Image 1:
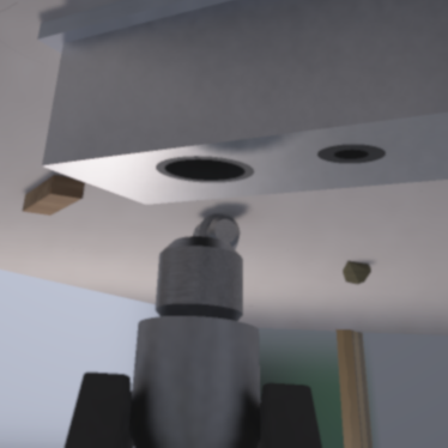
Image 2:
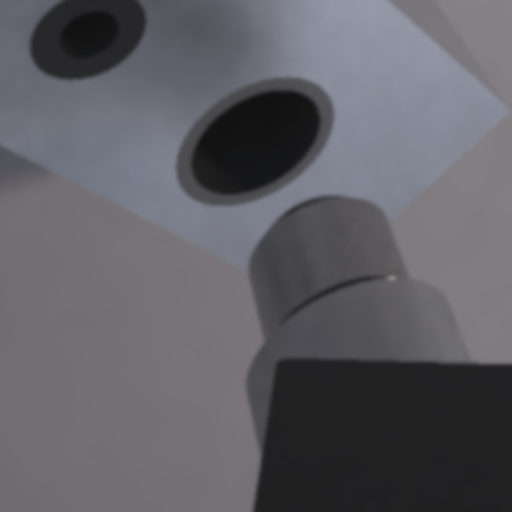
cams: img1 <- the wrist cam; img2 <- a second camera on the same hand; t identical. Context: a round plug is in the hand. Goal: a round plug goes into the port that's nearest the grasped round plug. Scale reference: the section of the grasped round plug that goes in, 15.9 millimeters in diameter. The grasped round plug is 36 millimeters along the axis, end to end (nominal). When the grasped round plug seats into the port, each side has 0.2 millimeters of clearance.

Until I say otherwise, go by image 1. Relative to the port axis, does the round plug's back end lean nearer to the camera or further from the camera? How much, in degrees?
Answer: Nearer, 6°

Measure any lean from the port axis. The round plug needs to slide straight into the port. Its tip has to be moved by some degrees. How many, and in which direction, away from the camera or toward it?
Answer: 6 degrees, toward the camera.

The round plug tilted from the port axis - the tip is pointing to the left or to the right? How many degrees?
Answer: 0°
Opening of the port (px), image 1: [204, 170]
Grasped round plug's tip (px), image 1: [201, 244]
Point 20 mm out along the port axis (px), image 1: [200, 280]
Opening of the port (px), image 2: [257, 142]
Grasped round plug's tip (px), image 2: [314, 231]
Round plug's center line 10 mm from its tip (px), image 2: [340, 315]
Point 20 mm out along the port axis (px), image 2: [320, 287]
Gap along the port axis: 13.6 mm
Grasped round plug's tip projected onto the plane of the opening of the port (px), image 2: [272, 137]
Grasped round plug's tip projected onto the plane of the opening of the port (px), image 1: [203, 172]
